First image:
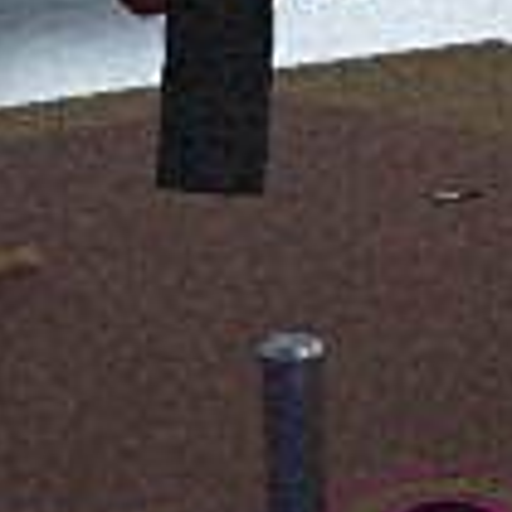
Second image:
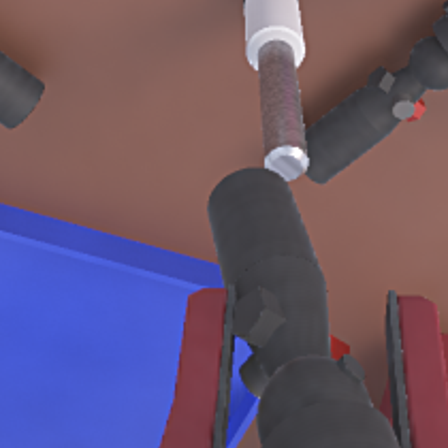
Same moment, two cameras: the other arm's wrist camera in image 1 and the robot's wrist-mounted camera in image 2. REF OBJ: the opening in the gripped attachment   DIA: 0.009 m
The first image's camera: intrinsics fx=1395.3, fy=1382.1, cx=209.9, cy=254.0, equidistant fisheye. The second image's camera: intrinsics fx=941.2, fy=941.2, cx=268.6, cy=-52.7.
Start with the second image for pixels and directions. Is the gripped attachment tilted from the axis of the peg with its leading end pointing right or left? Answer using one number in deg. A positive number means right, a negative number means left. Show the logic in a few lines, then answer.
Leading end at (249, 203)
30 mm back along its center line: (287, 328)
If it were straight, that would be at (255, 351)
The difference has a component of 33.4 px right
At about 7.1 px/mm, that's 33.4 / 7.1 = 4.7 mm
Its back end leans asin(4.7 / 30) = 9° that way, so its leading end points left
Answer: -9
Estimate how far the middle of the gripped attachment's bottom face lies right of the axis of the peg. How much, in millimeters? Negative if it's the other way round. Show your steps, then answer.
Leading end at (249, 203), peg at (286, 167)
Gap along the axis ≈ 19.6 mm
Pushed straight on, it lands at (247, 131)
Its miss has a component of 36.9 px left
Scale that way ≈ 5.25 px/mm
Offset = 36.9 / 5.25 = 7.0 mm
Answer: -7.0
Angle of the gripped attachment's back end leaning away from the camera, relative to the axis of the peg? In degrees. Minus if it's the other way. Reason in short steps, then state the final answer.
If it were straight, the gripped attachment would be seen about 42° from end-on
It's seen about 36° from end-on
Its back end leans 42 - 36 = 6° closer to the camera, so its leading end points farther from the camera
Answer: -6
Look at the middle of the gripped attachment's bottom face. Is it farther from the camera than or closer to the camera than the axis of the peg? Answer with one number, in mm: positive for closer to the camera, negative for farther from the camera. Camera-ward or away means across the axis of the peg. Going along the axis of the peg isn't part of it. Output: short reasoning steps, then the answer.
The second image: leading end at (249, 203), peg at (286, 167)
The first image: leading end at (210, 190), peg at (291, 340)
Let g be the gap along the axis, d the offset away from the second image's camera, and s the offset to the right in the second image
s ≈ -7.0 mm
In the second image it looks 5.3 mm out along the axis: 0.65 g + 0.76 d + 0.02 s = 5.3
In the first image it looks 20.4 mm out along the axis: 0.94 g - 0.3 d + 0.13 s = 20.4
Solving: g = 19.6 mm, d = -9.6 mm
Answer: +9.6
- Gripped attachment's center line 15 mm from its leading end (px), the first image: (216, 79)
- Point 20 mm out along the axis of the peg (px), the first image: (286, 195)
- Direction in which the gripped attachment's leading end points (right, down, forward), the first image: [-0.06, 0.99, 0.11]
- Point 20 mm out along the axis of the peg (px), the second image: (293, 243)
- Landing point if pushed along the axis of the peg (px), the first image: (216, 328)
